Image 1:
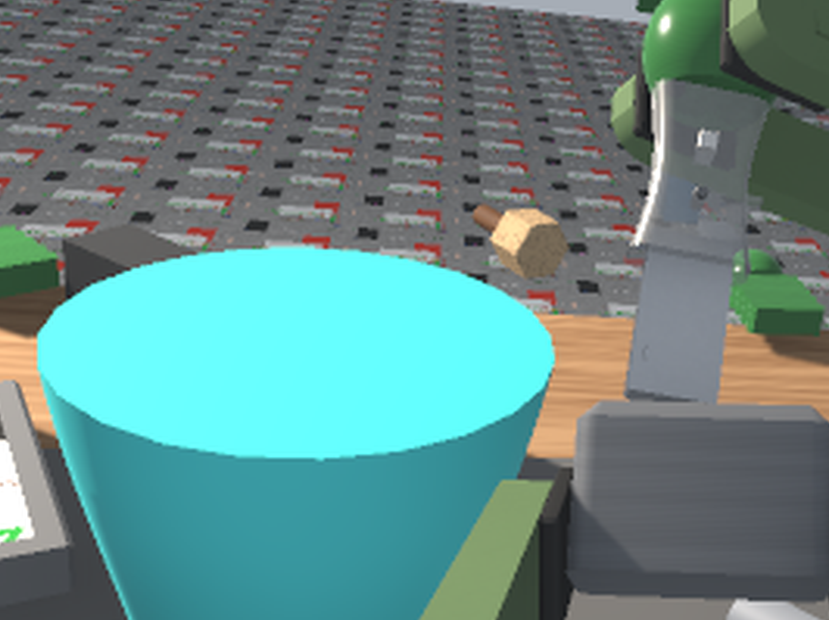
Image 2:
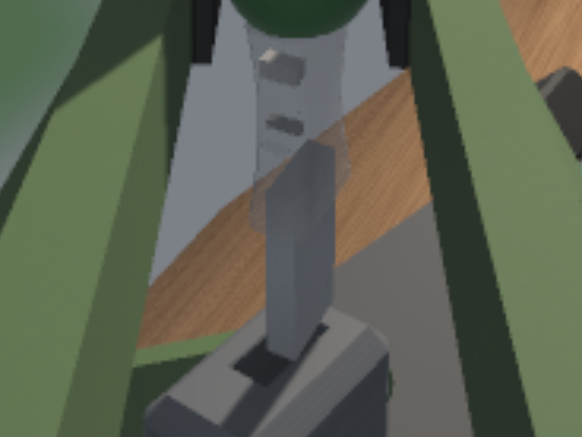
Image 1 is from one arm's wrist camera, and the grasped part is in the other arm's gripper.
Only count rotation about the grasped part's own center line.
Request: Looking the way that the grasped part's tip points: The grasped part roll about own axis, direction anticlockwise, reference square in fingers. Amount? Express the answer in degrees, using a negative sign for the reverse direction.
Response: -26
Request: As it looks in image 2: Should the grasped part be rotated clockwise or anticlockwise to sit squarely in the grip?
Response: Anticlockwise
